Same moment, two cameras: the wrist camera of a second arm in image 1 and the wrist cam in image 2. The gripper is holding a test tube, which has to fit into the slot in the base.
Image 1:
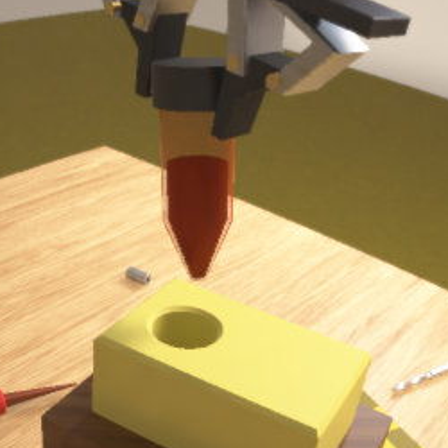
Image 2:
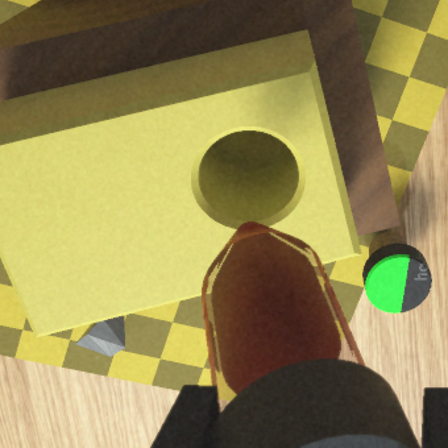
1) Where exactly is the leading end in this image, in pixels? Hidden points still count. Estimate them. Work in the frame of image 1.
(198, 277)
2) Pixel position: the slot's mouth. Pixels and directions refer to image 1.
(185, 326)
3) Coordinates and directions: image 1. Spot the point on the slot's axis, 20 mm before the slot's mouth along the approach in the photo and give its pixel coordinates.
(190, 279)
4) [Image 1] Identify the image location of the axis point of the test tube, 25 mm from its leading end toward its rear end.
(197, 211)
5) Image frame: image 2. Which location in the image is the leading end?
(249, 233)
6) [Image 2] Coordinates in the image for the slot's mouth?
(248, 179)
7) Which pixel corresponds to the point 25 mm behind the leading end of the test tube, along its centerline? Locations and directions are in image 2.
(267, 296)
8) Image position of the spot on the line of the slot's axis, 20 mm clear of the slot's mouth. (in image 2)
(246, 217)
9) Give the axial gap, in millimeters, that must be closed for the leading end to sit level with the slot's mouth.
19 mm
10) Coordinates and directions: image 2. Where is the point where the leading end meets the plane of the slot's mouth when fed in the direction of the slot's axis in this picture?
(251, 196)
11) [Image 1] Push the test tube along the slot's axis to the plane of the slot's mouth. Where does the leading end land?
(192, 321)
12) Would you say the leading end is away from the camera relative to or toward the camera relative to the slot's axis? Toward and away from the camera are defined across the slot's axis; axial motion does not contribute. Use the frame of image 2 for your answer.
away
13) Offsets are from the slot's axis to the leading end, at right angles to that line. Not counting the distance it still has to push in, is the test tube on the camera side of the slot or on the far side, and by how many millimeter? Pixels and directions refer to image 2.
On the far side, 5 mm.
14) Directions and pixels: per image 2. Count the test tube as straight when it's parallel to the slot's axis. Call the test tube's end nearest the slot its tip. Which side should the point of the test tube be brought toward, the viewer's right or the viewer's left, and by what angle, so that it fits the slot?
The viewer's right, 9°
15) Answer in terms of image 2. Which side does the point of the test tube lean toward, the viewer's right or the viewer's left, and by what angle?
The viewer's left, 9°
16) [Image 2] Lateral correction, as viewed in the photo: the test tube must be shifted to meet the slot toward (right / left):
Left
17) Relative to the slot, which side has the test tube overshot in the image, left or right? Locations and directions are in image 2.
Right
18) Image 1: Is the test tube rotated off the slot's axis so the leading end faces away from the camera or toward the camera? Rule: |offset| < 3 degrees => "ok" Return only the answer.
toward
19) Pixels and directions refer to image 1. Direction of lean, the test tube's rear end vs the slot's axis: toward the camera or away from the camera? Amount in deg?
away, 6 degrees
